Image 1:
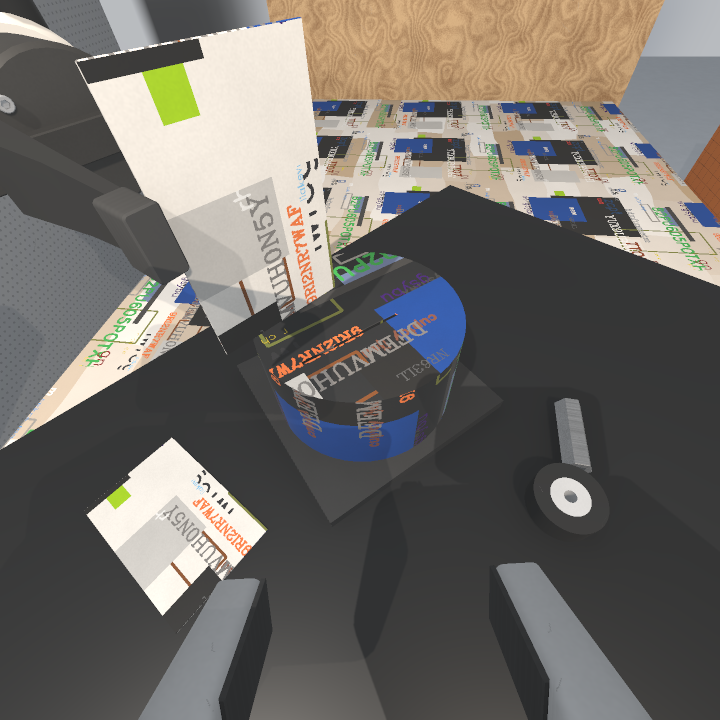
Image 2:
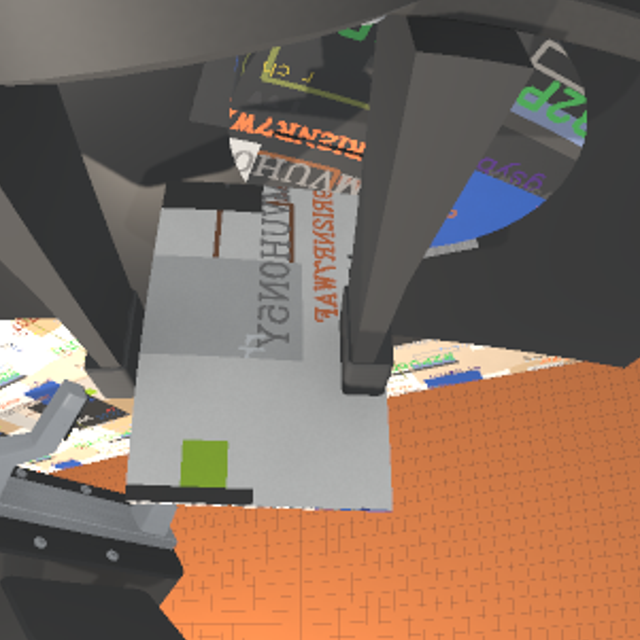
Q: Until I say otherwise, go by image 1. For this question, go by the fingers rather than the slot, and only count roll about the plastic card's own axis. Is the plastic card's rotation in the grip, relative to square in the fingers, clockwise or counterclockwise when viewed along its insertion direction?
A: Clockwise
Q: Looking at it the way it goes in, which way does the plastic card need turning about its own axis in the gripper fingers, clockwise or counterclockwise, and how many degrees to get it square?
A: 8° counterclockwise
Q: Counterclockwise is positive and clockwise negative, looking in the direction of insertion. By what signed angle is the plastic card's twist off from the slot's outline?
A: +10°
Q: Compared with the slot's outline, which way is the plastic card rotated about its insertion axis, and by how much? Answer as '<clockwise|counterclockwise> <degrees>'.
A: counterclockwise 10
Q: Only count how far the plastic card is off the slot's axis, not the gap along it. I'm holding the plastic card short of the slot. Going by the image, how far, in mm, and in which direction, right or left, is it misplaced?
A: 27.3 mm, left
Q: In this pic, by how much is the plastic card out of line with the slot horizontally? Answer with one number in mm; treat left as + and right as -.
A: +27.3 mm
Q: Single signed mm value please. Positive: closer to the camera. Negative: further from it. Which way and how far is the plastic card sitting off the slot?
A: 8.4
